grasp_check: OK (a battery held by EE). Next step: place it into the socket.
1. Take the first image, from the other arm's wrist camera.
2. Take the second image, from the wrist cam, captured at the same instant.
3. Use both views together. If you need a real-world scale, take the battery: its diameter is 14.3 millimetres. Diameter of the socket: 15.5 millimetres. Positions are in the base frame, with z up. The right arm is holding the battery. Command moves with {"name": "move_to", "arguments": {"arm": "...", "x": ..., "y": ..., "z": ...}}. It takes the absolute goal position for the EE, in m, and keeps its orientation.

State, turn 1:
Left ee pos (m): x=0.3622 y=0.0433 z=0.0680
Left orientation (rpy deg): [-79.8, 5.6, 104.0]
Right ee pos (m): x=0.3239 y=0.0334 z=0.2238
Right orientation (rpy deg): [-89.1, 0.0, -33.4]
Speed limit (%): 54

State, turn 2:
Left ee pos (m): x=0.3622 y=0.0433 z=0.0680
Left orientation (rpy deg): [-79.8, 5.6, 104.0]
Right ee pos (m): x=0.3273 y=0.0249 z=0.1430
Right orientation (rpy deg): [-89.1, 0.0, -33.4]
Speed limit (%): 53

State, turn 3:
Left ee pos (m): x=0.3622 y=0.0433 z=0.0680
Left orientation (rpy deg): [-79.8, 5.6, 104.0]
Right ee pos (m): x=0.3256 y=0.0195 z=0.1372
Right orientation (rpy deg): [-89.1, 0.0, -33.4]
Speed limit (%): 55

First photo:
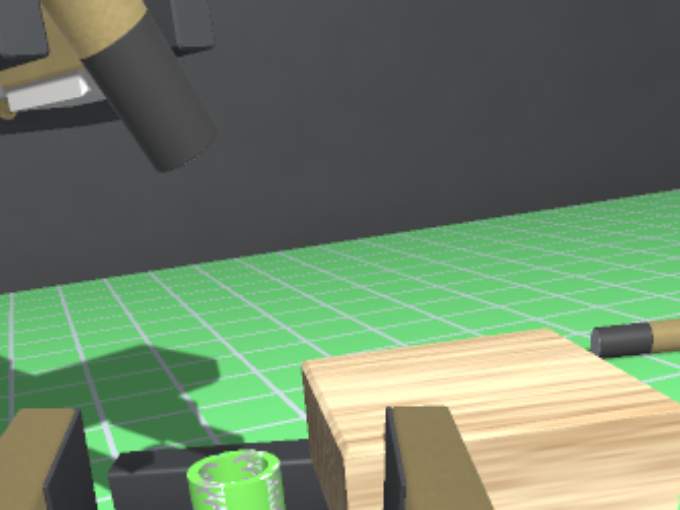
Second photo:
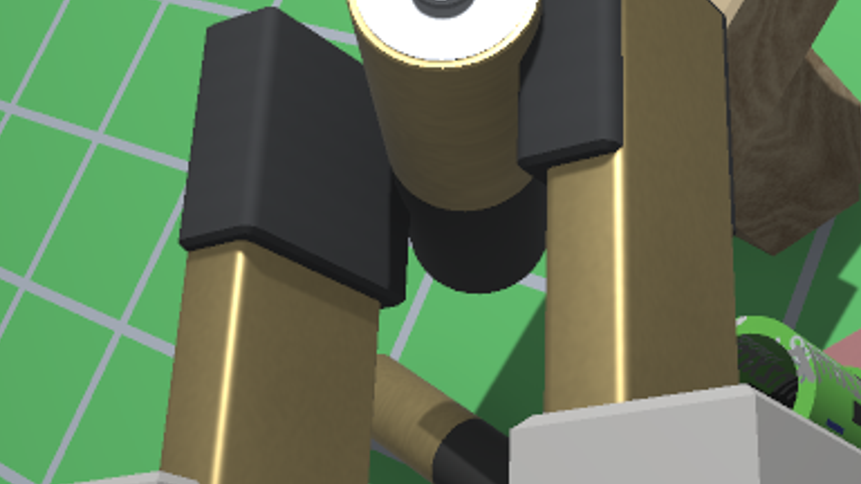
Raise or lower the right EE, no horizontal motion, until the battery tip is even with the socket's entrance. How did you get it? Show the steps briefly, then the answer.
Now at x=0.3256 y=0.0195 z=0.1372
Move by x=0.0000 y=0.0000 z=-0.0651
x: 0.3256 + 0.0000 = 0.3256
y: 0.0195 + 0.0000 = 0.0195
z: 0.1372 - 0.0651 = 0.0721
Final answer: {"name": "move_to", "arguments": {"arm": "right", "x": 0.3256, "y": 0.0195, "z": 0.0721}}
